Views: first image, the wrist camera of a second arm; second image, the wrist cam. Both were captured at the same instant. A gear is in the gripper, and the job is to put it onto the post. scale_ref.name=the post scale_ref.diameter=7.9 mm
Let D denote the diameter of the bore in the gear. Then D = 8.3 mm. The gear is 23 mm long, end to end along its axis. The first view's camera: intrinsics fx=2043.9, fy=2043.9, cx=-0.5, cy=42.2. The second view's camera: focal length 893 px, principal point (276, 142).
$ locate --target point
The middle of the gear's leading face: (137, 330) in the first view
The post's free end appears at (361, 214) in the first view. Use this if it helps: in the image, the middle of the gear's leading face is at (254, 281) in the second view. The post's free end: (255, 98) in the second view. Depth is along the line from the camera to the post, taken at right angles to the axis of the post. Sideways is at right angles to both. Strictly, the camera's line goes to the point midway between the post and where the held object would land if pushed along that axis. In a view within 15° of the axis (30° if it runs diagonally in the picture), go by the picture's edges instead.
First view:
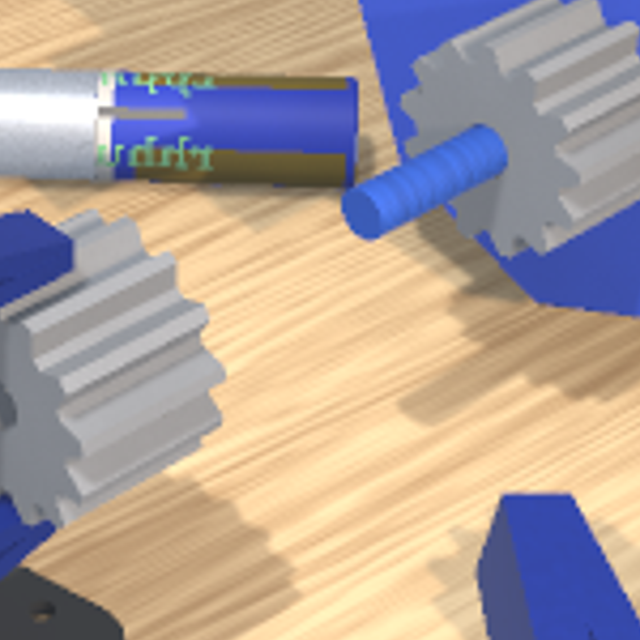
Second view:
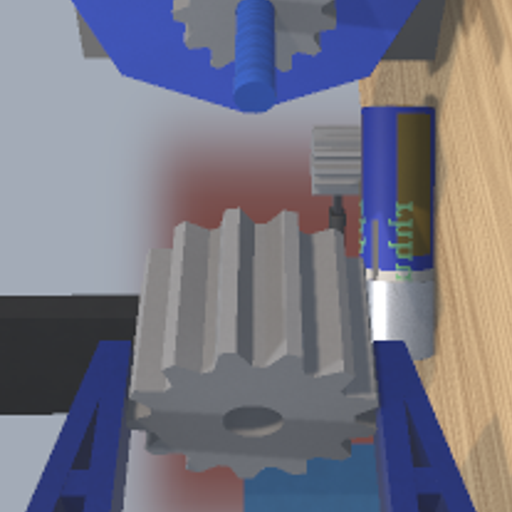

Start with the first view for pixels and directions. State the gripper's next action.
It's lined up and straight, so guide it straight on.
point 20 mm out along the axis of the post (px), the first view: (257, 268)
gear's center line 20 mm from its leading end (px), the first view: (16, 393)
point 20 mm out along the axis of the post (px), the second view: (254, 177)
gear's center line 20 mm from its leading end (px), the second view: (253, 401)
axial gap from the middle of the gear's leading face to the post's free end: 41 mm
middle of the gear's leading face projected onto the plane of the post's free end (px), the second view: (255, 98)
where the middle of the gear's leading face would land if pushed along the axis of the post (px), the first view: (361, 214)
